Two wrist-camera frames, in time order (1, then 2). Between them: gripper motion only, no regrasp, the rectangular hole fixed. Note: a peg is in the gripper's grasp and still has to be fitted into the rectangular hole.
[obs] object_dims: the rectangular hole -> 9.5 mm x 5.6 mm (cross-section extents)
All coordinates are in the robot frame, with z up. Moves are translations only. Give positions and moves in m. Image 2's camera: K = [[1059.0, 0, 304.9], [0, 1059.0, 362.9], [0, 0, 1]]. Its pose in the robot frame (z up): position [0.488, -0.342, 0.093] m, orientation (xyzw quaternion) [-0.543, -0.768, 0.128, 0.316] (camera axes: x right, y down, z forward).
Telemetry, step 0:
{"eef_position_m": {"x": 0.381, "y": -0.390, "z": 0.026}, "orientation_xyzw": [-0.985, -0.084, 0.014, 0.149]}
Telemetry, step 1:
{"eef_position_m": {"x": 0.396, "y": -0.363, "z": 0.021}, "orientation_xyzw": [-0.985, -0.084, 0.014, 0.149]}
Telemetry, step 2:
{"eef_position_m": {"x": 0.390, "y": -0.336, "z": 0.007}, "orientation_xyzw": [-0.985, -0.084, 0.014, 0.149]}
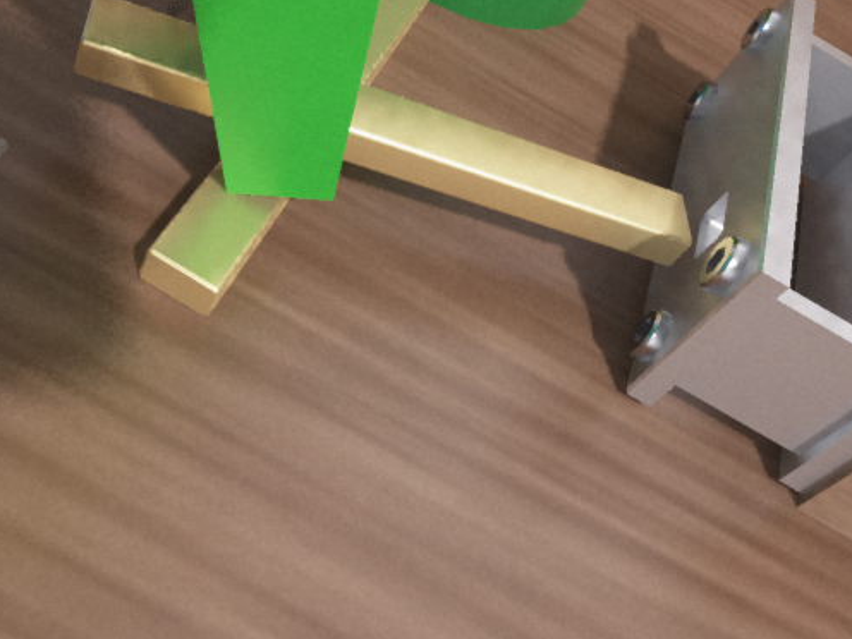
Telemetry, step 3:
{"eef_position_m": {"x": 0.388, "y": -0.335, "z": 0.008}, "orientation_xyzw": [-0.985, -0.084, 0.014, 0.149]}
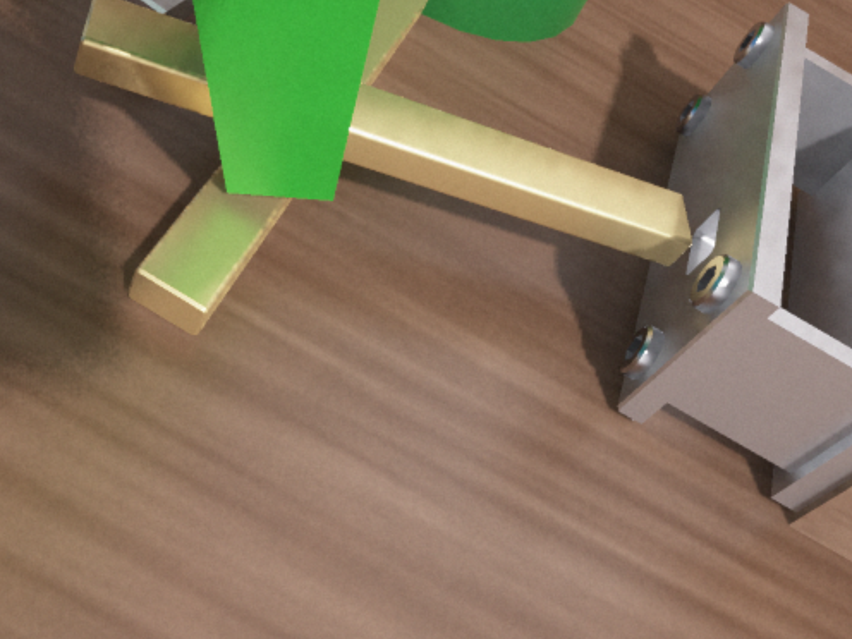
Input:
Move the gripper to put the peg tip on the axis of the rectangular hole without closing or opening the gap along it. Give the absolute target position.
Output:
{"x": 0.390, "y": -0.335, "z": 0.010}

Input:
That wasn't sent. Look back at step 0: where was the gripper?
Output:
{"x": 0.381, "y": -0.390, "z": 0.026}
